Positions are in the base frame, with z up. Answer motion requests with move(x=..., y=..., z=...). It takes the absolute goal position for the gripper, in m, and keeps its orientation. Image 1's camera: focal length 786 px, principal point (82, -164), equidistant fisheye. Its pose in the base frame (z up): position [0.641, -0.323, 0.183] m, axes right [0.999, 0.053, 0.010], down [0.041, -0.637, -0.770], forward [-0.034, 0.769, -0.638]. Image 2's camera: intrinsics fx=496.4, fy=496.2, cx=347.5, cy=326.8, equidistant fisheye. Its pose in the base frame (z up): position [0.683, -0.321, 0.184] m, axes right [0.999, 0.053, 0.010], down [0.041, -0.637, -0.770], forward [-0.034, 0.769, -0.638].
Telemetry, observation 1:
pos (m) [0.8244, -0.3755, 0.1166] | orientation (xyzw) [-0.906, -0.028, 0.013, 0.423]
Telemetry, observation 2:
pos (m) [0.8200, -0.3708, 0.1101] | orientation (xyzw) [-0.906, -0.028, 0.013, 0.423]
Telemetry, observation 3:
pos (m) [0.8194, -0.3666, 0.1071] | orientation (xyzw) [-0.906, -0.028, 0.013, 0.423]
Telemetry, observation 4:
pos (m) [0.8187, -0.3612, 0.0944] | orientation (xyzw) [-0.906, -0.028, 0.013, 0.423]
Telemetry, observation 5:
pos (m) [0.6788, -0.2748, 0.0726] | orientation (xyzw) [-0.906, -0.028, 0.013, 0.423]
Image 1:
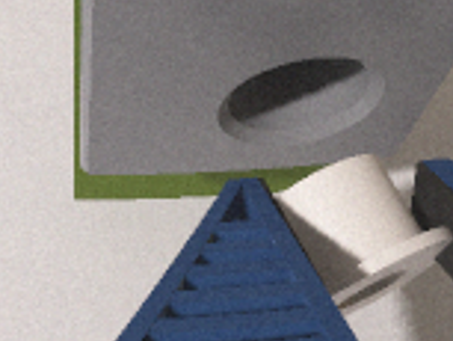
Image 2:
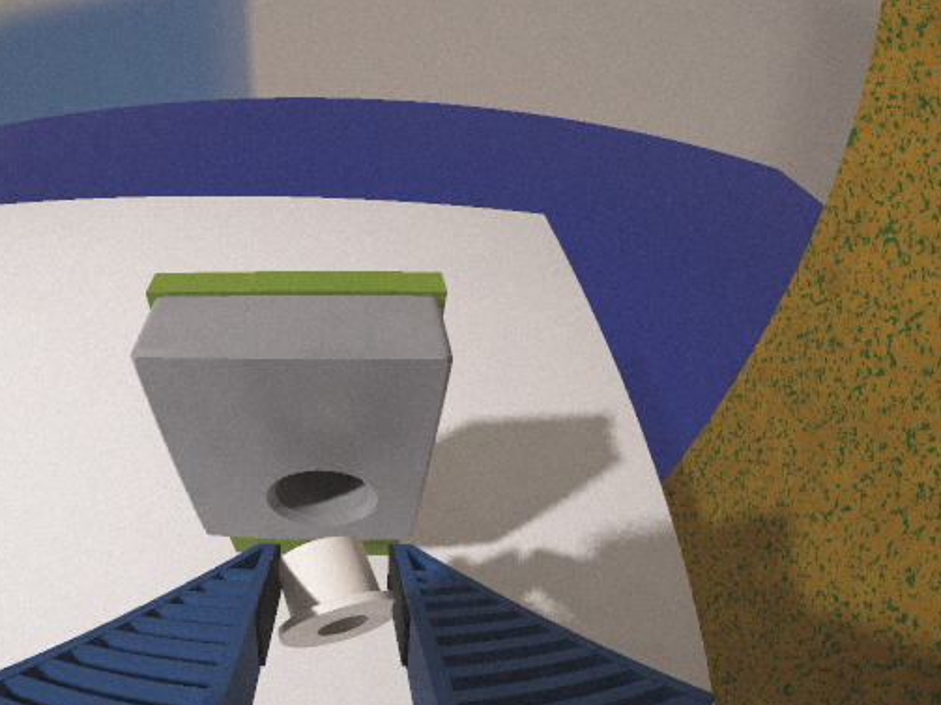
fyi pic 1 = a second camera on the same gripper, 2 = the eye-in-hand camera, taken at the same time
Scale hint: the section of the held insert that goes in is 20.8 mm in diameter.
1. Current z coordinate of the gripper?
0.0726
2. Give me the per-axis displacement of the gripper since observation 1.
[-0.1456, 0.1007, -0.0440]
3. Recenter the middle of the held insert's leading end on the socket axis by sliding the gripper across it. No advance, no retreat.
move(x=0.6789, y=-0.2748, z=0.0723)
